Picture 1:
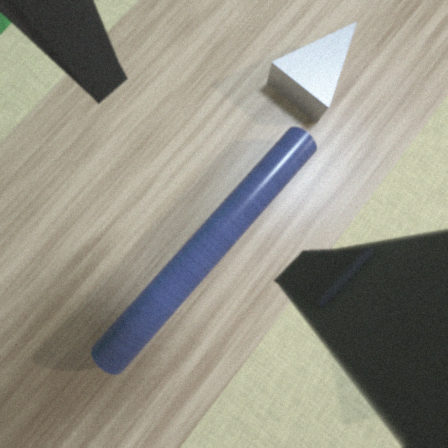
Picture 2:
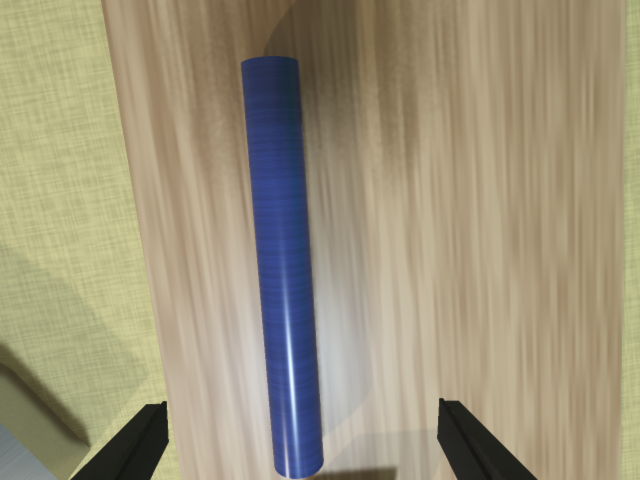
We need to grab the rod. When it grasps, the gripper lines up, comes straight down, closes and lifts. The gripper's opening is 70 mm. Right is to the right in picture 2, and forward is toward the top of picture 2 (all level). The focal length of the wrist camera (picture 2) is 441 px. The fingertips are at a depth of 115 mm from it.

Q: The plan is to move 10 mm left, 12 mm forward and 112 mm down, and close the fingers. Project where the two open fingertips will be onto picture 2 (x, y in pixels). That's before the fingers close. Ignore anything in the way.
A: (214, 273) and (353, 273)

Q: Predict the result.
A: It's held firmly, and lifts cleanly.

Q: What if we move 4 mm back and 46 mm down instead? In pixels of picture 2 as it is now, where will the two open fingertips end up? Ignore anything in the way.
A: (207, 360) and (400, 358)

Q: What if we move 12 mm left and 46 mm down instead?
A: (173, 349) and (366, 347)

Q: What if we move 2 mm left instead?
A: (159, 421) and (429, 418)

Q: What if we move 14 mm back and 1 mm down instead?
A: (172, 467) and (434, 462)
